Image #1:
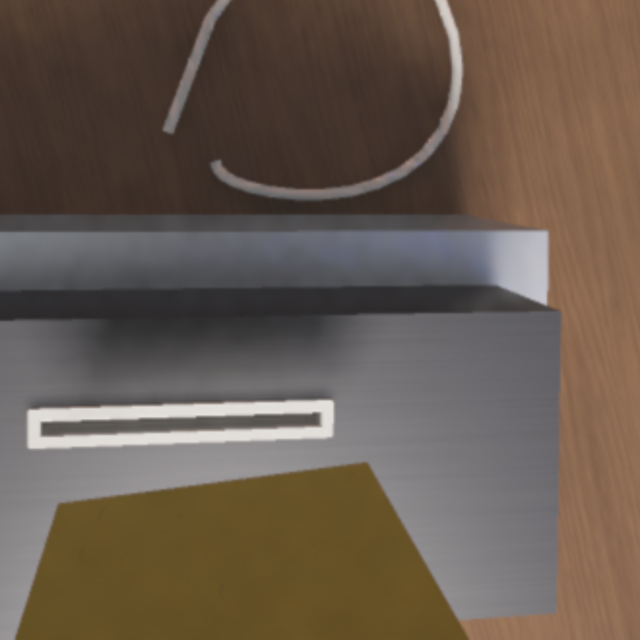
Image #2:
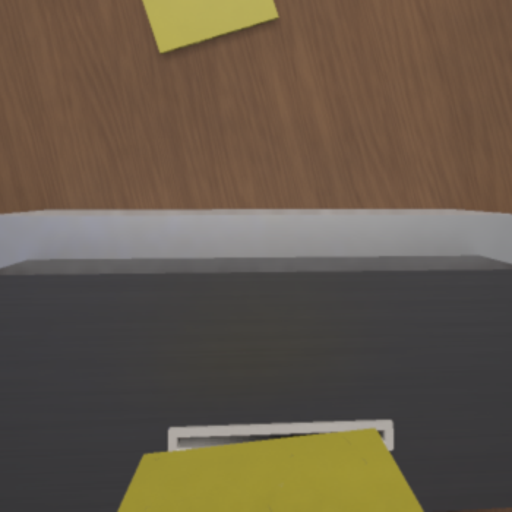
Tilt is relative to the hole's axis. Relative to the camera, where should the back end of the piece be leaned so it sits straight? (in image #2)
Away from the camera
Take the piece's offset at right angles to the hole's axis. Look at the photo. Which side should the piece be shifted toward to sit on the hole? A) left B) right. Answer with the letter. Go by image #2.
B
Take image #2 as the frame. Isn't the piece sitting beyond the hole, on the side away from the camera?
No
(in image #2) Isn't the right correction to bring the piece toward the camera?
No
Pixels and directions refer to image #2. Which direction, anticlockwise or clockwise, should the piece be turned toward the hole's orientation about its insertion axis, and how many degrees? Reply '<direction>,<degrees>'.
clockwise,4.8
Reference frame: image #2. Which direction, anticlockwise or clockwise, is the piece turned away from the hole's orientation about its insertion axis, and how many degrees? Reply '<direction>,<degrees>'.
anticlockwise,4.8
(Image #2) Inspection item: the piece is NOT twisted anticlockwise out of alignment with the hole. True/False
False
